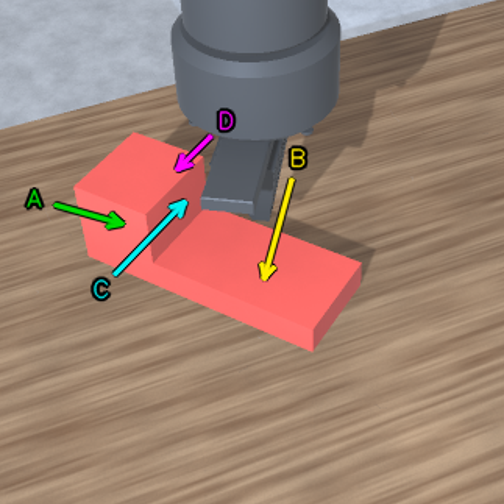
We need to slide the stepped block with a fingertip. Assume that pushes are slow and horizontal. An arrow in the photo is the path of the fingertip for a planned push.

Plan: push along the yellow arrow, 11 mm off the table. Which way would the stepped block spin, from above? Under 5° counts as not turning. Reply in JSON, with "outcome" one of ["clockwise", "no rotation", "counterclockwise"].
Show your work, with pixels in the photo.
The push goes from [291, 179] to [264, 277].
In the photo, it goes mostly down.
The center of mass is at [189, 233]. Projected to the push's height, it's at [189, 240].
The push's line passes right of the center of mass.
Pushing down, right of the center of mass, turns it clockwise.
Answer: {"outcome": "clockwise"}
